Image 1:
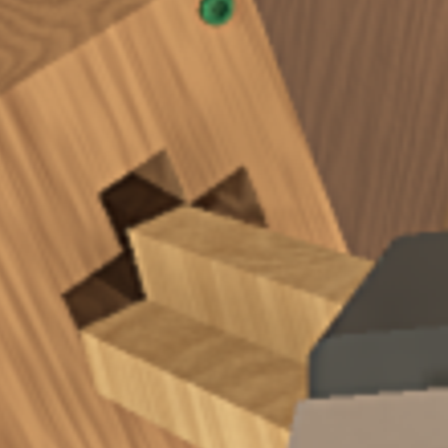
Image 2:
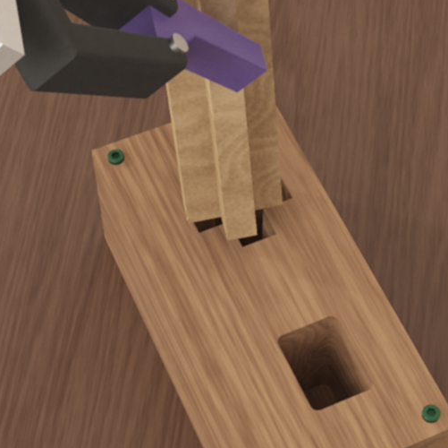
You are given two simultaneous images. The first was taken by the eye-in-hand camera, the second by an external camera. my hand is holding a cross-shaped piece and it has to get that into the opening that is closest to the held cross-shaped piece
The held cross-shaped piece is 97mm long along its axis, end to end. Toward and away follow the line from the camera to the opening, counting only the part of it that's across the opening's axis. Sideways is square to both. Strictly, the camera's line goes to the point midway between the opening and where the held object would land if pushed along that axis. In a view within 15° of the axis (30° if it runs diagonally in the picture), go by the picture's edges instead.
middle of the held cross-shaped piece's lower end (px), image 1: (183, 315)
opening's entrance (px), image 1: (169, 258)
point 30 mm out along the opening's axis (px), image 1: (301, 341)
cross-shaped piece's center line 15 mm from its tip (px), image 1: (240, 338)
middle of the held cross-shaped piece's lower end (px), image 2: (232, 203)
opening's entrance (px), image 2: (238, 201)
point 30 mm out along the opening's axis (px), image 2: (238, 138)
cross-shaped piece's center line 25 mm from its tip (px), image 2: (225, 138)
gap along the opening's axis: 6.4 mm
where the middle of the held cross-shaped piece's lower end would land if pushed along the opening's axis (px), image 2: (232, 216)
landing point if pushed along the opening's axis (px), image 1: (157, 298)
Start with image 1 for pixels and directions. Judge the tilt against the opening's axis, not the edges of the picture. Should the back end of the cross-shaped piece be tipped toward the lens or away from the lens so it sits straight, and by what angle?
Away from the lens, 10°
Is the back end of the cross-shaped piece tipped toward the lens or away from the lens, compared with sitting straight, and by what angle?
Toward the lens, 10°
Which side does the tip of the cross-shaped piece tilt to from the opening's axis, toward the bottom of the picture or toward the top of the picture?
down
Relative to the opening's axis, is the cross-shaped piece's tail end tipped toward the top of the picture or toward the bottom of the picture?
up
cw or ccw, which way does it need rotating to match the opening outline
ccw
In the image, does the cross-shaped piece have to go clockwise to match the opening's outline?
No.
